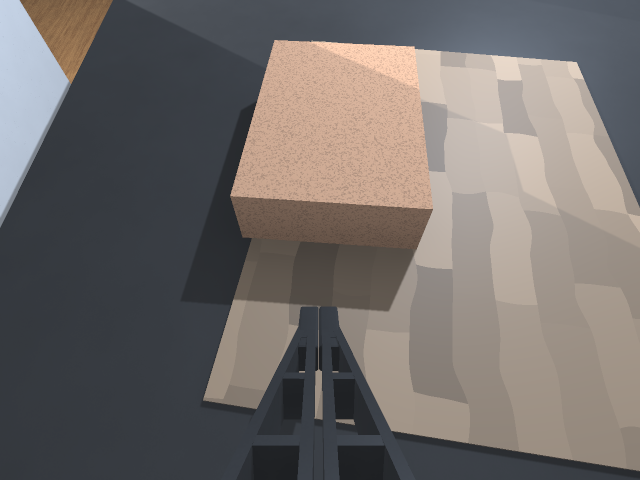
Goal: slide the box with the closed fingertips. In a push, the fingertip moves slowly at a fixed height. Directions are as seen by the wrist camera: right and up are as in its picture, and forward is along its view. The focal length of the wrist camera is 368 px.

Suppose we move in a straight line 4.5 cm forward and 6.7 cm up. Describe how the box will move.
It slides along with almost no turn.
